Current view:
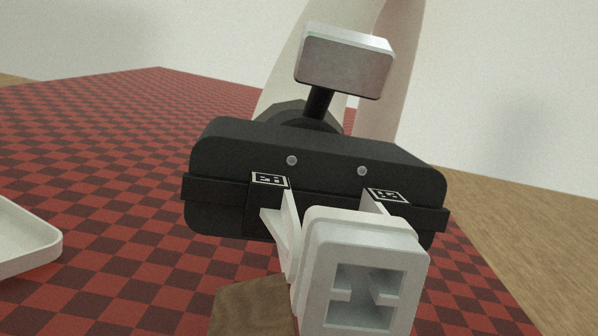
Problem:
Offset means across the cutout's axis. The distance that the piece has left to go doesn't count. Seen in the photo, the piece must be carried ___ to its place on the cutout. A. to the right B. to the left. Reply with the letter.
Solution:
A
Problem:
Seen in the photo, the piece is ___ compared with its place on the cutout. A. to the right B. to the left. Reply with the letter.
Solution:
B
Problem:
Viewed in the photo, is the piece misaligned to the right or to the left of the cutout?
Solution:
Left
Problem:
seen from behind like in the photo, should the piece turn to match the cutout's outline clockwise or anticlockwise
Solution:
clockwise
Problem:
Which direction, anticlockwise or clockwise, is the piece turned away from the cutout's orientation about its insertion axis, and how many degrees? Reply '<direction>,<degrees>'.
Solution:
anticlockwise,20.8
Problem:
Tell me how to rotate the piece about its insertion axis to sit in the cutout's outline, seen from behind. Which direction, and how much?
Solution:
Clockwise, 20.8 degrees
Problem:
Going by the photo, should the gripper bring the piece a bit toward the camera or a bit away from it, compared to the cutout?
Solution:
A bit away from the camera, 9.1 mm.
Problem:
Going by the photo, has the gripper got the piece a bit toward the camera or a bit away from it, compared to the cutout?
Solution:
A bit toward the camera, 9.1 mm.
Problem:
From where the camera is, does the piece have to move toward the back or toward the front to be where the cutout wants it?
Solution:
back
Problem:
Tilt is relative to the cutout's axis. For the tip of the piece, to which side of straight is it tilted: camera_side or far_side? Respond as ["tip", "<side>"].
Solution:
["tip", "far_side"]
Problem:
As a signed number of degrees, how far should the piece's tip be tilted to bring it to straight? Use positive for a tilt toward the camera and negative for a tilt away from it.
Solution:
+4.5°
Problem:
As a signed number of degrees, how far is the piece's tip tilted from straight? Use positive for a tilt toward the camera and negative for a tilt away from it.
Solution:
-4.5°
